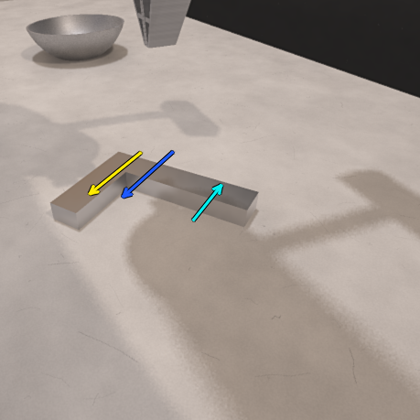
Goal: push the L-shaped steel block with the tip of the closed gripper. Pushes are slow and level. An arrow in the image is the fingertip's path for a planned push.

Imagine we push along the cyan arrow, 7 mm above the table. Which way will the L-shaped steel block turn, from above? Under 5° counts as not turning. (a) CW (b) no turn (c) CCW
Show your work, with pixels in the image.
The push goes from (193, 219) to (220, 185).
In the image, it goes mostly up.
The center of mass is at (147, 188).
The push's line passes right of the center of mass.
Pushing up, right of the center of mass, turns it counterclockwise.
Answer: c
